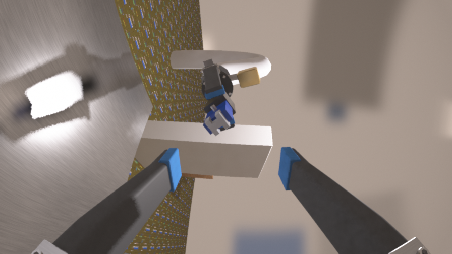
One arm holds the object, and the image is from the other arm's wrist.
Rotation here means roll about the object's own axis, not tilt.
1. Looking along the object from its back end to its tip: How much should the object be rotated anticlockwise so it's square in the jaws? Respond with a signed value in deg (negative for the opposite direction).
18
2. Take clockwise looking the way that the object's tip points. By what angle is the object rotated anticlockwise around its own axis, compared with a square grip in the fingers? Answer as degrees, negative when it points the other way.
-18
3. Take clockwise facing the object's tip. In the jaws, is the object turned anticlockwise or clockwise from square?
Anticlockwise
